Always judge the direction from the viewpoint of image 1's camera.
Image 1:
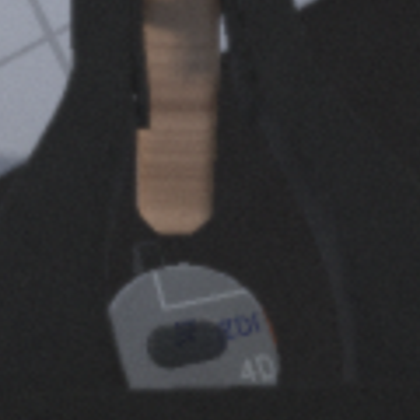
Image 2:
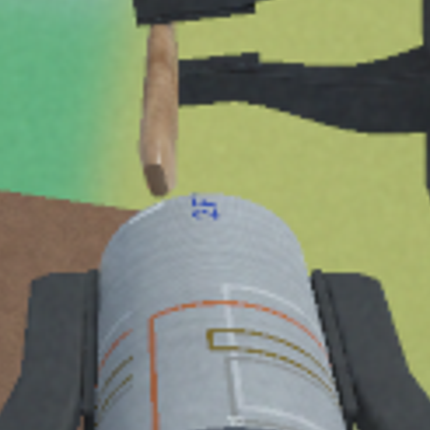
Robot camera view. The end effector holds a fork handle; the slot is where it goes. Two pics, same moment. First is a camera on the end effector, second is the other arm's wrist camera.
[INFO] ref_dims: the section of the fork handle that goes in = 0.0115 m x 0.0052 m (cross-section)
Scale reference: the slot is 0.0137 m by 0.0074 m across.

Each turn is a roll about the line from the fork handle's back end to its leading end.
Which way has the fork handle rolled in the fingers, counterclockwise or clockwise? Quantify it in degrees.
3° clockwise
